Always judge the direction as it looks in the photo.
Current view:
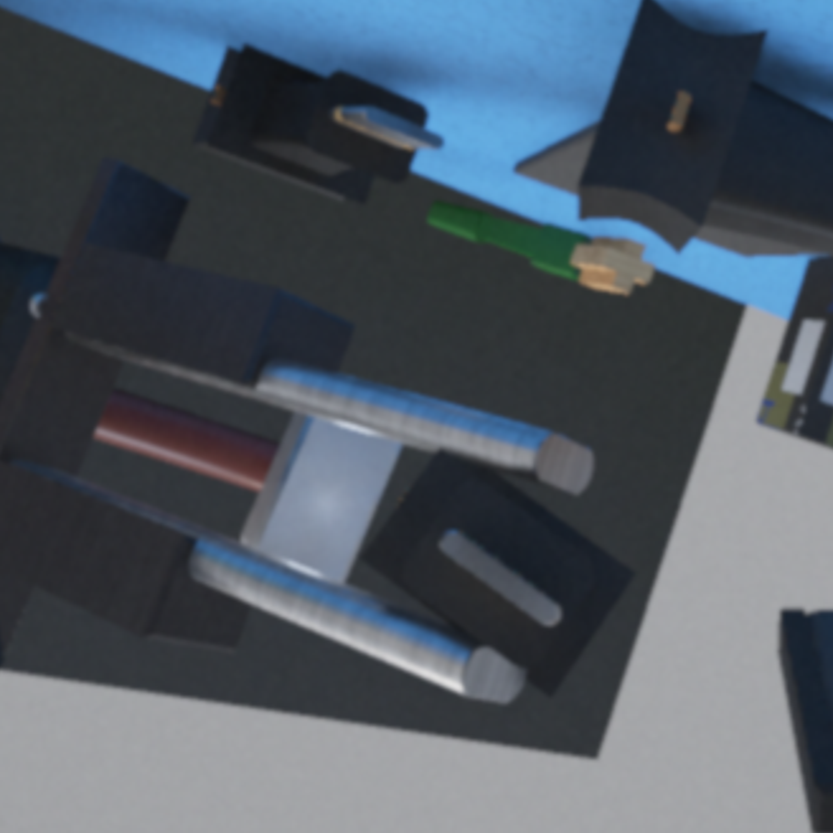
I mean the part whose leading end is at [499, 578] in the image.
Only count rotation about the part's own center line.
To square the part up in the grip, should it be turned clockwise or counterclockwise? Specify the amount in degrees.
17° counterclockwise
